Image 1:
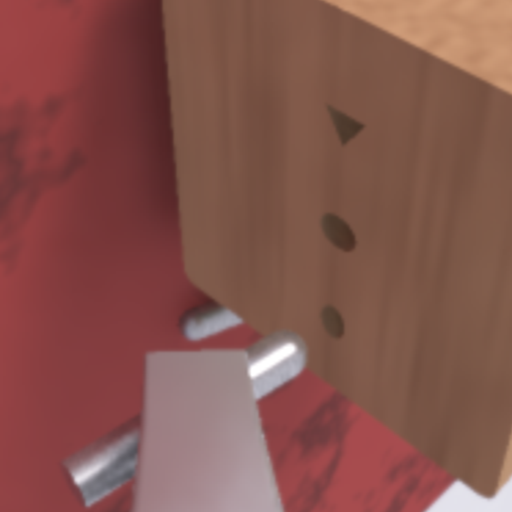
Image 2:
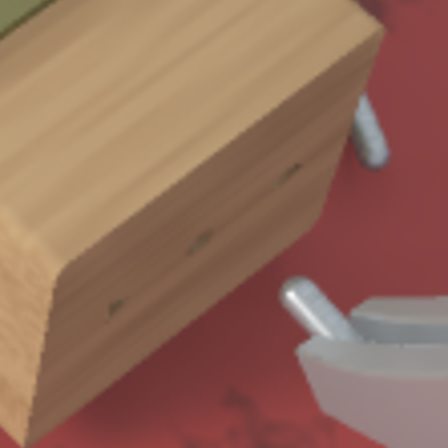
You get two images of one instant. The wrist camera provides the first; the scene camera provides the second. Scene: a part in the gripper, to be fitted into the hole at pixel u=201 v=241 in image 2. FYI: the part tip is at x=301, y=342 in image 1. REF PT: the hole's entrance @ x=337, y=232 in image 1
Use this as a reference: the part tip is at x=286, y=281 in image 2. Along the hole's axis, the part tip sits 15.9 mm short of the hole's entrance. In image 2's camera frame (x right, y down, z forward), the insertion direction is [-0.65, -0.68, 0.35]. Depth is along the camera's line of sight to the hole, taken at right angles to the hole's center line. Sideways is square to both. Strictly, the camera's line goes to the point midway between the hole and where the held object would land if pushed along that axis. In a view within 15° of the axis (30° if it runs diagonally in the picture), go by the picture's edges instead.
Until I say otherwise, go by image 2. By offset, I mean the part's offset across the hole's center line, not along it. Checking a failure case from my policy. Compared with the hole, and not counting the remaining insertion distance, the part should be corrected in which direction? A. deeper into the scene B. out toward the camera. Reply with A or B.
A

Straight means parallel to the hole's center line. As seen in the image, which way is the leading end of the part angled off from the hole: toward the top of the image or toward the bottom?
top

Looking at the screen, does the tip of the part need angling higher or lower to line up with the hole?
Lower

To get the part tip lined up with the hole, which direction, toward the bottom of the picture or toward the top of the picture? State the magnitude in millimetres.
Down, 4.2 mm

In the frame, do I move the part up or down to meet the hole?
down
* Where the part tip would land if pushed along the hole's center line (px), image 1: x=385, y=266
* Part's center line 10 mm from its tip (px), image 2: x=331, y=330
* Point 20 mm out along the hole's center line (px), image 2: x=293, y=326
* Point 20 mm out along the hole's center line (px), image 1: x=230, y=324
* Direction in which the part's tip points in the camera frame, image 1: [0.83, -0.43, 0.35]
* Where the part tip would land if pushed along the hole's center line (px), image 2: x=212, y=213
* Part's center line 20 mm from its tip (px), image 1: x=162, y=429

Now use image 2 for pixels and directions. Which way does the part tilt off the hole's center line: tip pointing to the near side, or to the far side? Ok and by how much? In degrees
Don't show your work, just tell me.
Near side, 9 degrees

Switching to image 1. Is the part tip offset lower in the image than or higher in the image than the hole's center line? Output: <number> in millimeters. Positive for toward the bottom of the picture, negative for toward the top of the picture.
7.1

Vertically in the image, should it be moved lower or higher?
Higher
